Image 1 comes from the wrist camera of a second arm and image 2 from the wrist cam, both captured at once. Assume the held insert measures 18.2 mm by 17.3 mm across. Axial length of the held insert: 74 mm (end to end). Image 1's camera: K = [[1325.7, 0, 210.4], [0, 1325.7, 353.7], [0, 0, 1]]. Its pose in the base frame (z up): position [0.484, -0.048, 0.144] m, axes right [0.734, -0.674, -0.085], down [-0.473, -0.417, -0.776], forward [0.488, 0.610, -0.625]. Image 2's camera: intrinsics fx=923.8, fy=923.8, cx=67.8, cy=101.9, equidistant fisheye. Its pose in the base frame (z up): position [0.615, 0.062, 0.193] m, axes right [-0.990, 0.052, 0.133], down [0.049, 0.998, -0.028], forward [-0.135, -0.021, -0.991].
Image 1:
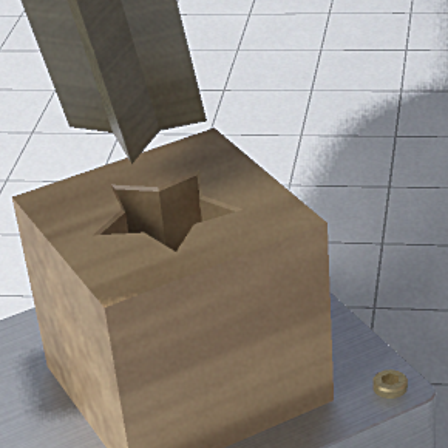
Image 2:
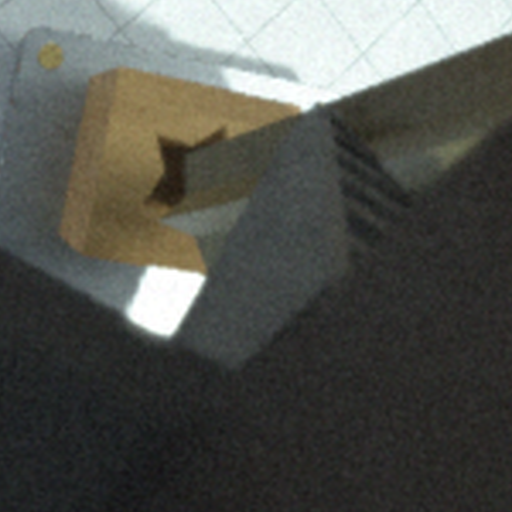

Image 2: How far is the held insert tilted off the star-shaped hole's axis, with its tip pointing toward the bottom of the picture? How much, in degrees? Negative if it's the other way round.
16

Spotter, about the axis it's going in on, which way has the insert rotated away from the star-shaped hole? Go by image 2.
Clockwise

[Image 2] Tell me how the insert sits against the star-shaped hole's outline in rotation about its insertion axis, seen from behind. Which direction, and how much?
Clockwise, 18 degrees

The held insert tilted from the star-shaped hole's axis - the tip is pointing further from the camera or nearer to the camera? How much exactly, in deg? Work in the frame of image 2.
Nearer, 13°

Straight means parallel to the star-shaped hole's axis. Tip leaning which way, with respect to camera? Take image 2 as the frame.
Toward the camera.
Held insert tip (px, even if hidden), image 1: (141, 110)
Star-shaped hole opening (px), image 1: (164, 209)
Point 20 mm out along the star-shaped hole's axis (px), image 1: (147, 73)
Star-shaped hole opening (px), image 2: (196, 179)
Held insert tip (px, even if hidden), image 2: (211, 212)
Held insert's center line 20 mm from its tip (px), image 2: (292, 191)
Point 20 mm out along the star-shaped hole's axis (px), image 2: (234, 186)
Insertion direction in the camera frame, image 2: [-0.13, 0.03, 0.99]
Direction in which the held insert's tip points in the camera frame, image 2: [-0.40, 0.23, 0.89]
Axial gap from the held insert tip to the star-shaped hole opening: 12.8 mm
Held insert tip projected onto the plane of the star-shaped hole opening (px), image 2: (189, 205)
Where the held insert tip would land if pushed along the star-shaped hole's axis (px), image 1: (152, 194)
